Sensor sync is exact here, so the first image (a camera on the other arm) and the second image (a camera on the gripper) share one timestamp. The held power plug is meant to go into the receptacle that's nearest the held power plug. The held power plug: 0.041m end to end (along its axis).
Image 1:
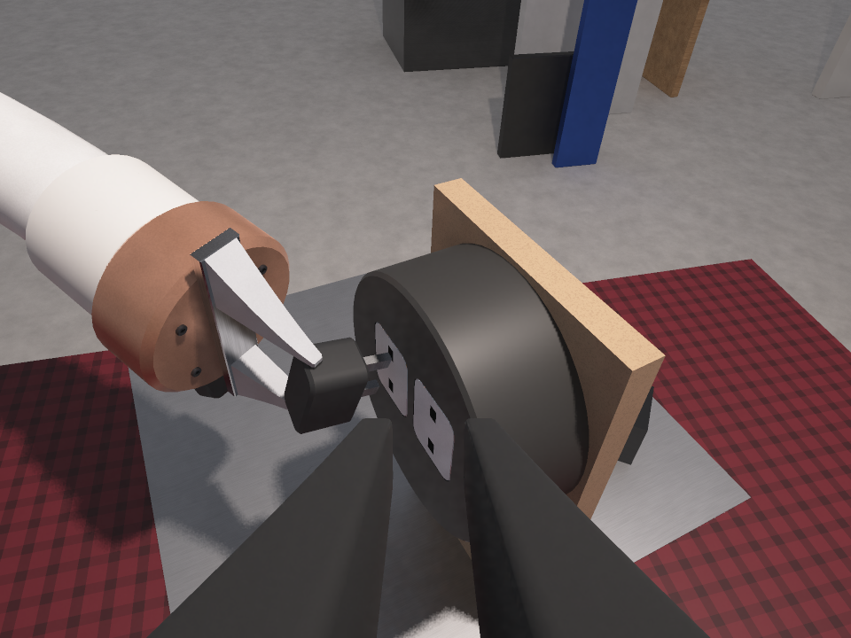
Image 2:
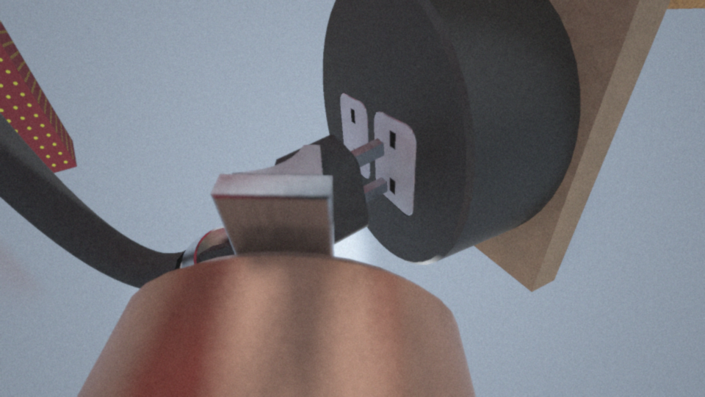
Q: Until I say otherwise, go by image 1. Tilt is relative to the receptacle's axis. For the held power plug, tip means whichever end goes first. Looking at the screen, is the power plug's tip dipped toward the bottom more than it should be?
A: Yes

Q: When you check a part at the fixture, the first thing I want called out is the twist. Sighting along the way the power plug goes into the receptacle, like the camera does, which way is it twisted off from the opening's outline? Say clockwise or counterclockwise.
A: clockwise

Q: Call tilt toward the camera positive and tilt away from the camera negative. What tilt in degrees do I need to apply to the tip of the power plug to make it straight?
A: +8°

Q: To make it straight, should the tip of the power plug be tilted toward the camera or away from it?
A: The tip should be tilted 8° toward the camera.
